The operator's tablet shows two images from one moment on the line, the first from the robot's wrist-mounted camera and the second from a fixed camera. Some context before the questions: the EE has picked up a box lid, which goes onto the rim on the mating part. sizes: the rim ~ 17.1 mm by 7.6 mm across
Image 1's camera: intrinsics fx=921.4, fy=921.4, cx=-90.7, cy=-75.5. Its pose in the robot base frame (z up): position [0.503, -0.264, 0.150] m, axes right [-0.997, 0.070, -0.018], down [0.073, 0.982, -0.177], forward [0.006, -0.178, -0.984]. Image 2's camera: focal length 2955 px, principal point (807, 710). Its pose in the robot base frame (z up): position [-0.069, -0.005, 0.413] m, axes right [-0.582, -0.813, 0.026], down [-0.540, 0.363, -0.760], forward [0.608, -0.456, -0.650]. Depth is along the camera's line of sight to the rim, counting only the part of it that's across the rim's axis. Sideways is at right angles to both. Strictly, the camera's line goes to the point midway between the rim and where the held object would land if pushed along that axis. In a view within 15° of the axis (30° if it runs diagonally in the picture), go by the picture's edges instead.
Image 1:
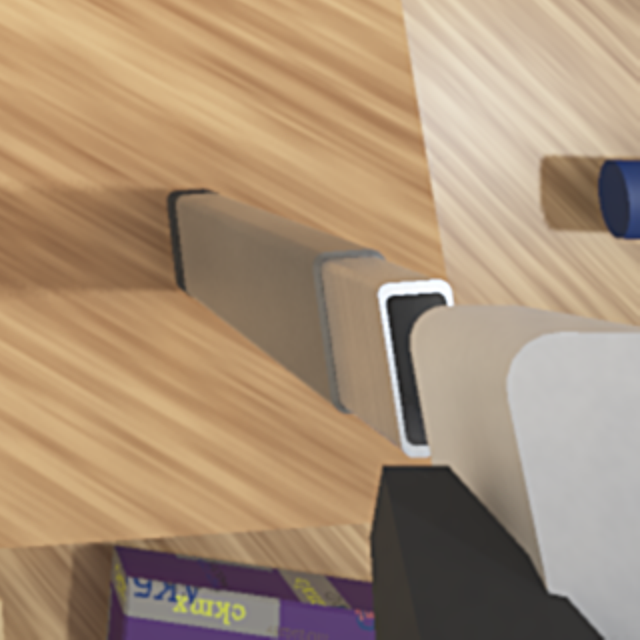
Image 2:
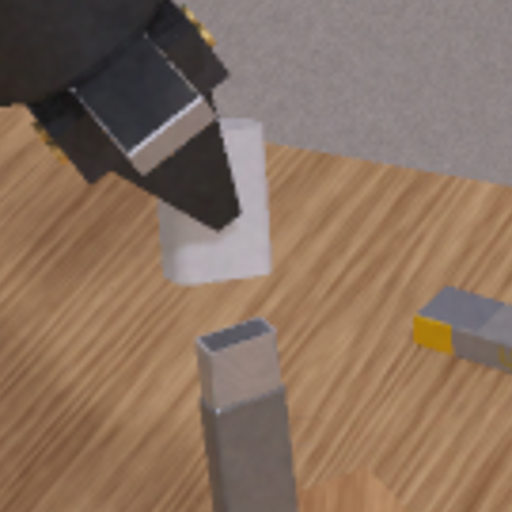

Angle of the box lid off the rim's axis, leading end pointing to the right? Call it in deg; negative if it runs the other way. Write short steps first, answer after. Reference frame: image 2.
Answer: Leading end at (217, 274)
10 mm back along its center line: (214, 229)
If it were straight, that would be at (212, 235)
The difference has a component of 2.4 px to the right
At about 4.66 px/mm, that's 2.4 / 4.66 = 0.5 mm
Its back end leans asin(0.5 / 10) = 3° that way, so its leading end points to the left
Final answer: -3

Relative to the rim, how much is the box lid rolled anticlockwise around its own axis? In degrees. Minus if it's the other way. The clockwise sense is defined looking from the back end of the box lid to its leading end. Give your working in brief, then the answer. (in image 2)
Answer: Across its leading end, its midline runs from (169, 281) to (265, 268)
Matched to the rim, that would run from (169, 281) to (264, 267)
So it's rolled about 2° clockwise
Final answer: -2

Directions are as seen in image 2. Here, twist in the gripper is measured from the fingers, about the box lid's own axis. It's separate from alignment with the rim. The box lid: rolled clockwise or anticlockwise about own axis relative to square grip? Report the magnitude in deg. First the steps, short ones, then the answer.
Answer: Across its leading end, its midline runs from (169, 281) to (265, 268)
Square in the fingers, that would run from (168, 281) to (265, 268)
So it's rolled about 1° anticlockwise
Final answer: anticlockwise, 1 degree

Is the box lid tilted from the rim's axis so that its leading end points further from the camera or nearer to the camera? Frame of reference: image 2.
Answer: nearer

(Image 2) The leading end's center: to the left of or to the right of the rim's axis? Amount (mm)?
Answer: left, 2.2 mm

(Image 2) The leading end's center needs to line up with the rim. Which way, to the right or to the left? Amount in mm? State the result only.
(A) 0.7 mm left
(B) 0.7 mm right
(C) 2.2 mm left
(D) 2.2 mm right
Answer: D

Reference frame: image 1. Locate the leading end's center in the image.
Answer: (509, 443)

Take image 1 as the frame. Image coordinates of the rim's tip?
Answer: (426, 367)

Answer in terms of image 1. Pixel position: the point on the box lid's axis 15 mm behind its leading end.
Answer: (566, 481)

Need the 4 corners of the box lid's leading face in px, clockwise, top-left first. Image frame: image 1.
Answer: (402, 305), (562, 305), (632, 601), (453, 588)

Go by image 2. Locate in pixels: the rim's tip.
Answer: (235, 334)

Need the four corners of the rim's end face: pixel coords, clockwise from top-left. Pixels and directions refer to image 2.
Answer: (192, 338), (261, 315), (277, 331), (208, 354)

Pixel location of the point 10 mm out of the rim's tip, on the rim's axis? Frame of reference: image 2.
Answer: (230, 296)

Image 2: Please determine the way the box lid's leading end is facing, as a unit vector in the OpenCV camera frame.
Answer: [-0.01, 0.93, 0.37]

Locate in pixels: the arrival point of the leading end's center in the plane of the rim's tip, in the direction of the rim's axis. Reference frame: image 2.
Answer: (224, 334)

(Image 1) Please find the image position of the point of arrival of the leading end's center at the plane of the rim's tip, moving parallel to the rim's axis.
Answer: (417, 387)
